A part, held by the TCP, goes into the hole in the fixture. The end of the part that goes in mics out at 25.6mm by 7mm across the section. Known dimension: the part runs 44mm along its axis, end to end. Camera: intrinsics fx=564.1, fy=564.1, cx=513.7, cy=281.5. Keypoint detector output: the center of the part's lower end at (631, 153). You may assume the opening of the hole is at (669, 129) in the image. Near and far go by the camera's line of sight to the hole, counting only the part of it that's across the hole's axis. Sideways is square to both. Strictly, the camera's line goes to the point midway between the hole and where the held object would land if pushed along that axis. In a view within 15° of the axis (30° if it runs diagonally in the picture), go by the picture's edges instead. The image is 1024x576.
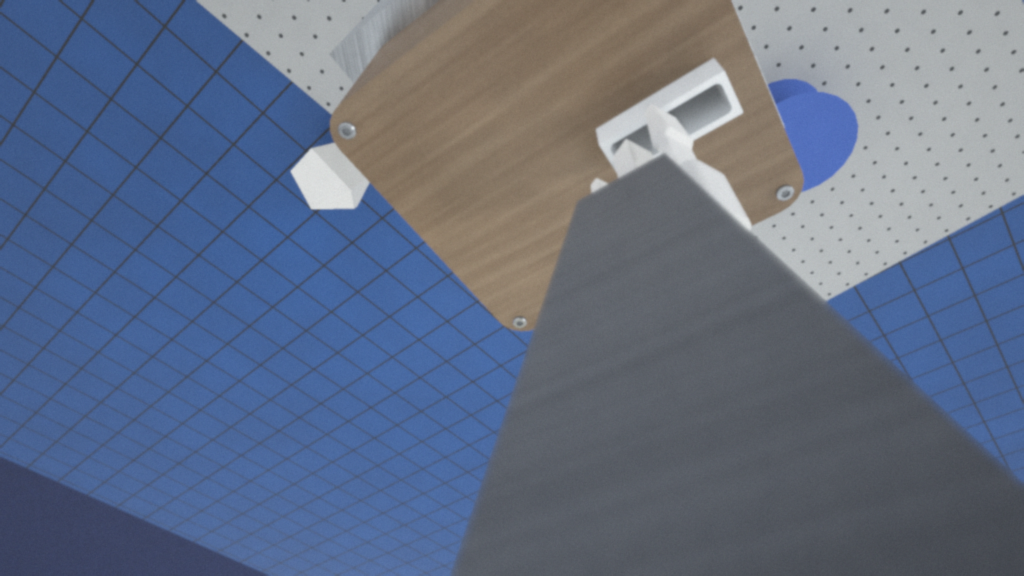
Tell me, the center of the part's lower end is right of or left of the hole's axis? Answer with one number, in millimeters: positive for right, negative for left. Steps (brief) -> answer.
Tip at (631, 153), hole at (669, 129)
Gap along the axis ≈ 0.6 mm
Pushed straight in, it lands at (631, 152)
Its miss has a component of 44.3 px left
Scale that way ≈ 4.7 px/mm
Offset = 44.3 / 4.7 = 9.4 mm
Answer: -9.4
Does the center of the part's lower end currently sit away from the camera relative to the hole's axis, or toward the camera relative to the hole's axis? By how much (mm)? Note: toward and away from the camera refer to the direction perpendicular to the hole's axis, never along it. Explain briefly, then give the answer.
Tip at (631, 153), hole at (669, 129)
Gap along the axis ≈ 0.6 mm
Pushed straight in, it lands at (631, 152)
Its miss has a component of 6.6 px away from the camera
Scale that way ≈ 4.04 px/mm
Offset = 6.6 / 4.04 = 1.6 mm
Answer: 1.6 mm away
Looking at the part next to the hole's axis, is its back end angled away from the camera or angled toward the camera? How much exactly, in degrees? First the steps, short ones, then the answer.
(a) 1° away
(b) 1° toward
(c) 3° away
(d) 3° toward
If it were straight, the part would be seen about 27° from end-on
It's seen about 30° from end-on
Its back end leans 30 - 27 = 3° away from the camera, so its tip points toward the camera
Answer: c
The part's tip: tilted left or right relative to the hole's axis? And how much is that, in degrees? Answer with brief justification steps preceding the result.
Tip at (631, 153)
10 mm back along its center line: (639, 176)
If it were straight, that would be at (637, 174)
The difference has a component of 0.3 px right
At about 4.88 px/mm, that's 0.3 / 4.88 = 0.1 mm
Its back end leans asin(0.1 / 10) = 1° that way, so its tip points left
Answer: 1° left
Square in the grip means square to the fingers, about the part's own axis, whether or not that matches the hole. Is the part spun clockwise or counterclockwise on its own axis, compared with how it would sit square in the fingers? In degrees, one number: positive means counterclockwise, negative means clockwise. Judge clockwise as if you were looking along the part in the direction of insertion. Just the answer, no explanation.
27
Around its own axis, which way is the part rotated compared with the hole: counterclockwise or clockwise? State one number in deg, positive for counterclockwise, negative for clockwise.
27
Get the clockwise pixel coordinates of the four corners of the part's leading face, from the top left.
(651, 103), (676, 118), (614, 198), (590, 186)
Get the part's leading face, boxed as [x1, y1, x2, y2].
[590, 103, 676, 198]
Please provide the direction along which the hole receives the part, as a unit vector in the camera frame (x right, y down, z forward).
[0.03, -0.62, 0.79]
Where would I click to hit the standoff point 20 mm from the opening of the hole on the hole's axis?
(689, 171)
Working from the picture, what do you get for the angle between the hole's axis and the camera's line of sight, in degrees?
26
